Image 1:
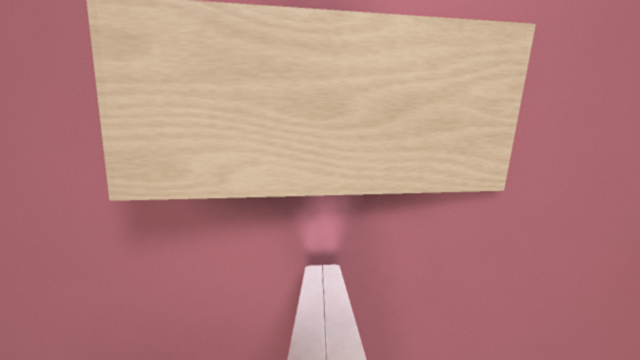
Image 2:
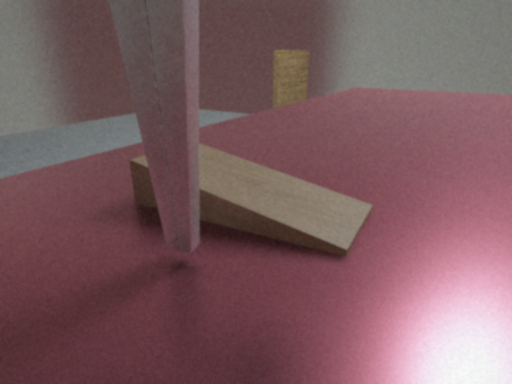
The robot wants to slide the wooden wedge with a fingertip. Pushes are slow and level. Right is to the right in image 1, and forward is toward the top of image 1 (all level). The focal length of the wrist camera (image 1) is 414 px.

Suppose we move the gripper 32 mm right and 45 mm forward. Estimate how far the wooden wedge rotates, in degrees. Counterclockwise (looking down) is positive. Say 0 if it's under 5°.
18
